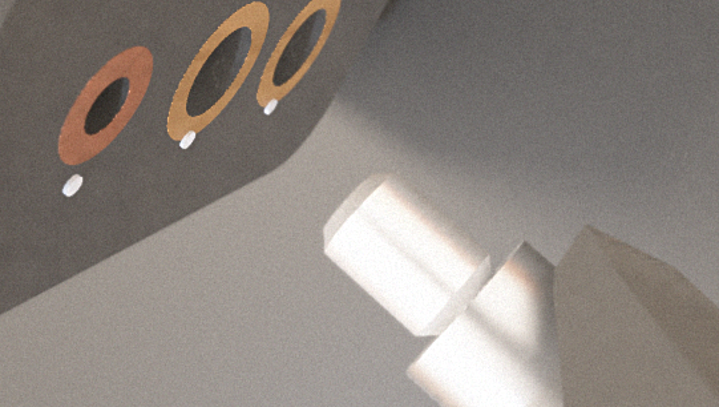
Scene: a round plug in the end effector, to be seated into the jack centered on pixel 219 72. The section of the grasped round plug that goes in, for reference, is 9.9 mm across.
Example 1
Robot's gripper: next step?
Swing the round plug's tail end 8° up in the image and 3° towards the camera, pivoting on its leading end. Move the round plug 3.2 mm up in the image and 8.1 mm away from the camera. Then guide it straight in.
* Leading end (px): (349, 201)
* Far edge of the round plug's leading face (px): (353, 203)
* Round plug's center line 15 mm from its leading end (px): (473, 313)
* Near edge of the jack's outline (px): (204, 61)
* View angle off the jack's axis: 71°
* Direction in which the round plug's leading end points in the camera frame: [-0.74, -0.67, 0.07]
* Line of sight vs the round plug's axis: 84°
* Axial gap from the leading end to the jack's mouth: 19.7 mm
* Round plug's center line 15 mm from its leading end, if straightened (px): (487, 295)
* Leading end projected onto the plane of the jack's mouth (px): (176, 83)
